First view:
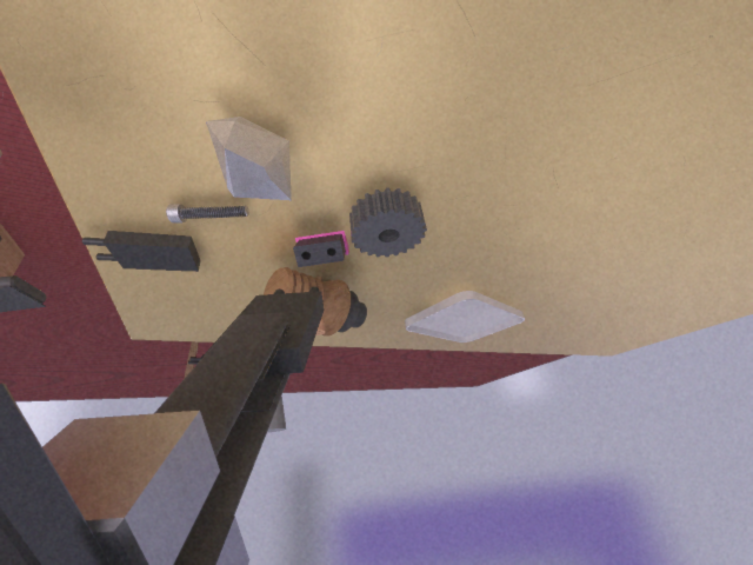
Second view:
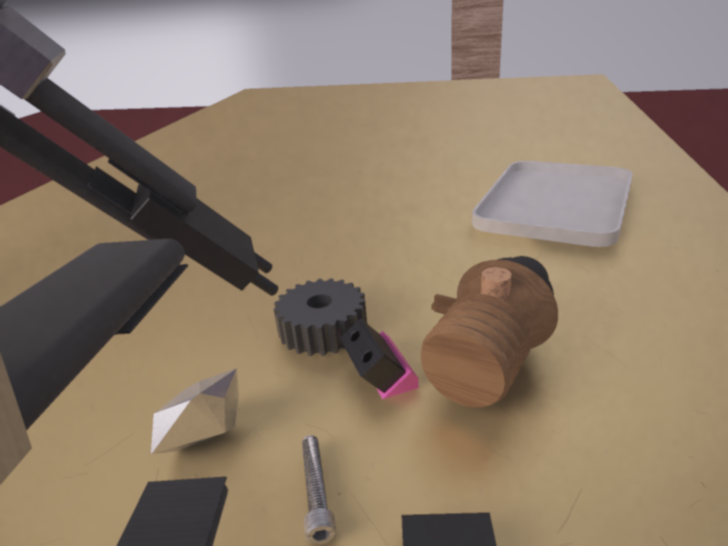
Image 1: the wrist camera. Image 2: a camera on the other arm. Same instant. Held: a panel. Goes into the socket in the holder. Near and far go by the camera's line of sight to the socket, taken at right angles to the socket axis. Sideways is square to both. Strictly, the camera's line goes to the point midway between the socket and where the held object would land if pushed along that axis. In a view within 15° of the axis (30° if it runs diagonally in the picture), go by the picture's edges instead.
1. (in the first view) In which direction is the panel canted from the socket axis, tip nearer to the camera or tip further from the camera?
Further

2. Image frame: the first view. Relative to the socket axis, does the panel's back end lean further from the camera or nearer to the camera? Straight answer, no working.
Nearer

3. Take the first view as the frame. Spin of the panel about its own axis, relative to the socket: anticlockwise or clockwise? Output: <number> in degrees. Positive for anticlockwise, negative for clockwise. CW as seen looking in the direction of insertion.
-4.9

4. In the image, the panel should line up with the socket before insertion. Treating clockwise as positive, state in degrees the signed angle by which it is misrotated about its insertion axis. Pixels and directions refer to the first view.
+4.9°

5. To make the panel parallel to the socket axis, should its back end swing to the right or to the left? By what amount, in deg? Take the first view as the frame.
Right, 2.0 degrees
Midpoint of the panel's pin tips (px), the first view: (297, 291)
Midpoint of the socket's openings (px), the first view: (318, 254)
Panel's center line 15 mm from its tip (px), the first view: (290, 302)
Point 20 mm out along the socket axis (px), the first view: (314, 263)
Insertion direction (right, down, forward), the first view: [-0.04, -0.39, 0.92]
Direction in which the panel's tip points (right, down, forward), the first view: [-0.03, -0.34, 0.94]
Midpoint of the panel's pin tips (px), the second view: (272, 279)
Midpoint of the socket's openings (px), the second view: (360, 346)
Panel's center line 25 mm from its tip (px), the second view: (229, 250)
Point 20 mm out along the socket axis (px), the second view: (336, 327)
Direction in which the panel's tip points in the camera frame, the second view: [0.66, 0.52, 0.54]
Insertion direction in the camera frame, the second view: [0.62, 0.56, 0.55]
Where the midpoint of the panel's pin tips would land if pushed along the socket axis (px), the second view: (361, 349)
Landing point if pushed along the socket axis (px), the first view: (315, 253)

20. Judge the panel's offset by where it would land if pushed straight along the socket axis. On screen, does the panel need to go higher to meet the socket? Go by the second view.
Yes
